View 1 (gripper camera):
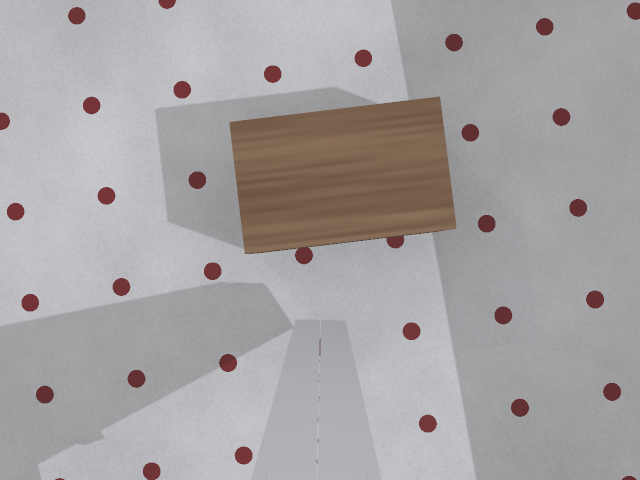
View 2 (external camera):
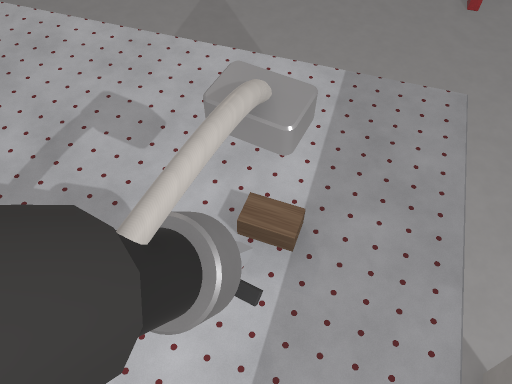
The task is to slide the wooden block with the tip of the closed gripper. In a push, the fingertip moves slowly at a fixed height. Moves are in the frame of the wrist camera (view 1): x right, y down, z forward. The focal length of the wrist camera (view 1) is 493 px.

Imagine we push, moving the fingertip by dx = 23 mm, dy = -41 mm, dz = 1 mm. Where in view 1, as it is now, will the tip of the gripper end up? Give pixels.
(409, 168)

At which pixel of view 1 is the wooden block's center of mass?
(340, 181)

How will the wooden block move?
It slides, and turns counterclockwise by about 35° (seen from above).

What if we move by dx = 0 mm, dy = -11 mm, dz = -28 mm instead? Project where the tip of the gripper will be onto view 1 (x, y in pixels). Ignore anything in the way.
(320, 303)

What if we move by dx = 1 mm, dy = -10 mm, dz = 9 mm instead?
(323, 290)

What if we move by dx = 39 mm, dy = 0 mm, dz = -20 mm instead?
(502, 350)
